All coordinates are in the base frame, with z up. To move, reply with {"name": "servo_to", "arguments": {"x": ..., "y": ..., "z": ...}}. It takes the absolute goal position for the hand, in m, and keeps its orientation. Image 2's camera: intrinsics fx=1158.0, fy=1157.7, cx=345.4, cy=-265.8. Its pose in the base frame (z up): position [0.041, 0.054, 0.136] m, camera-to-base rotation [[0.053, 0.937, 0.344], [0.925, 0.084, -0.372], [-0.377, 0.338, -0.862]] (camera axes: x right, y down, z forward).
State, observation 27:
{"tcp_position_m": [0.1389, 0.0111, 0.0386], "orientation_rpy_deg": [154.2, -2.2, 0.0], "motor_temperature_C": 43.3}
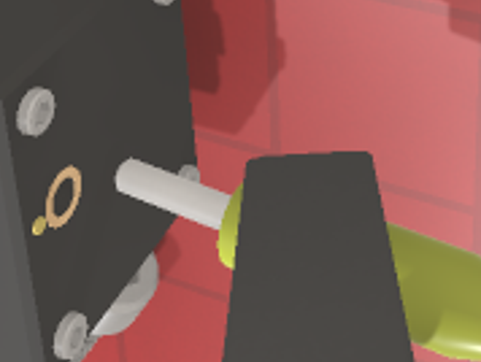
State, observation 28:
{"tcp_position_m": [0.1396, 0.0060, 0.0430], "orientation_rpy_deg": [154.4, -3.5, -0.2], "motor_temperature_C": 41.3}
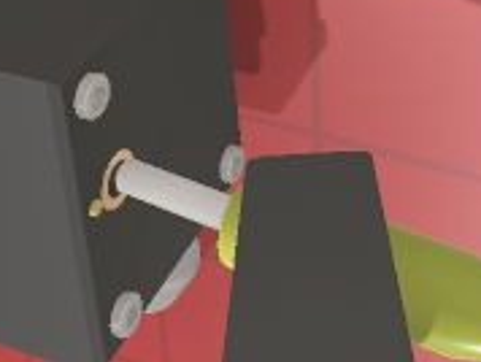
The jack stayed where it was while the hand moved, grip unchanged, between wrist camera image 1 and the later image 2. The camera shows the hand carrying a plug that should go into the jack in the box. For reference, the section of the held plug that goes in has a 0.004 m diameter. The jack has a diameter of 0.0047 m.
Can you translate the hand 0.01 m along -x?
{"name": "servo_to", "arguments": {"x": 0.1296, "y": 0.0060, "z": 0.0430}}

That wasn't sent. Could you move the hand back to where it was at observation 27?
{"name": "servo_to", "arguments": {"x": 0.1389, "y": 0.0111, "z": 0.0386}}

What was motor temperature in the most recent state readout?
41.3 C
